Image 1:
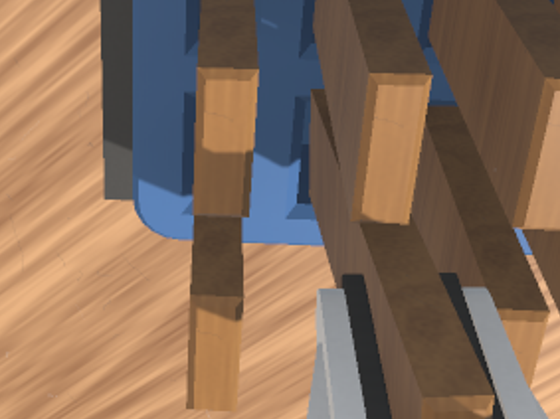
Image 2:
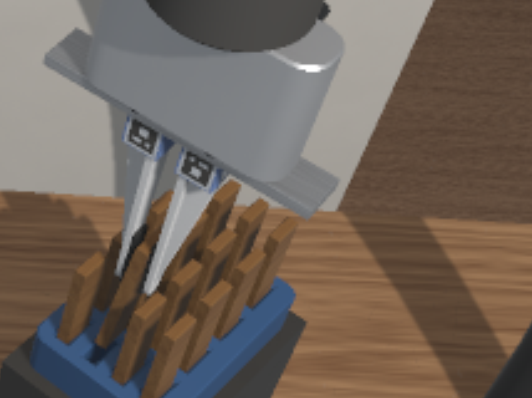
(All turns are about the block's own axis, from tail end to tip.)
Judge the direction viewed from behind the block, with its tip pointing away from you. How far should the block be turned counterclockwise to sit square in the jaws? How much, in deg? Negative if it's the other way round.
0
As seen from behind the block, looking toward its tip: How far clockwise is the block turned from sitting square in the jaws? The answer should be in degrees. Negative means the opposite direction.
0
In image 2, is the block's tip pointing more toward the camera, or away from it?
away
